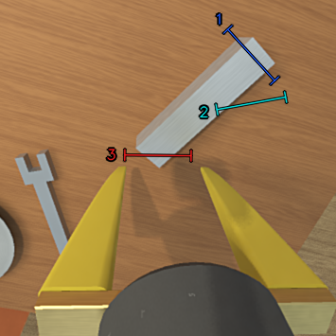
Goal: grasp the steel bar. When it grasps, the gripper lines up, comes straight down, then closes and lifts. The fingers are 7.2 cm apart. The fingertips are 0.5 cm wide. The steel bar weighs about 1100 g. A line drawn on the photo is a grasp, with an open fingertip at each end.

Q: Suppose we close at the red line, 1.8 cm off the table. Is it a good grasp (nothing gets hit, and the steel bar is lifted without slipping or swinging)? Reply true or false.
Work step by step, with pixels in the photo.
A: Open fingertips: (124, 154) and (191, 155)
Way in: clear.
The fingers overlap it by 0.8 cm from their tips.
They meet a corner or a slope.
That's too steep for friction to hold.
Answer: false
